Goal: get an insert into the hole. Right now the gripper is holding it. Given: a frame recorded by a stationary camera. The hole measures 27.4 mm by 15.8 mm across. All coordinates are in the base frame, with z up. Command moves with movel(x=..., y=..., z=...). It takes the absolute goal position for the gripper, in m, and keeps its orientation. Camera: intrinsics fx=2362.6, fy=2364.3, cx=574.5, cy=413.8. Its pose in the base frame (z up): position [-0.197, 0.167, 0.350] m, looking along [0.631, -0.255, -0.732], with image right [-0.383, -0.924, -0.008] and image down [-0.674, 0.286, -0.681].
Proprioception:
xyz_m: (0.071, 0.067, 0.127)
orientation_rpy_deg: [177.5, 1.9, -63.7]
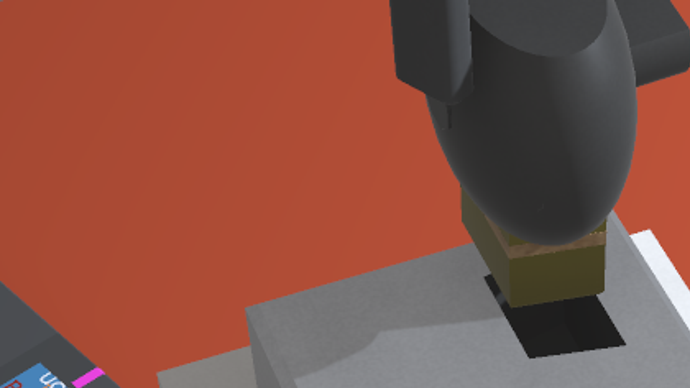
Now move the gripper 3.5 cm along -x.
movel(x=0.036, y=0.067, z=0.127)

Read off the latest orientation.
[177.5, 1.9, -63.7]

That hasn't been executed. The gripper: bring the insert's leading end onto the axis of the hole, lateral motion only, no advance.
movel(x=0.061, y=0.067, z=0.127)
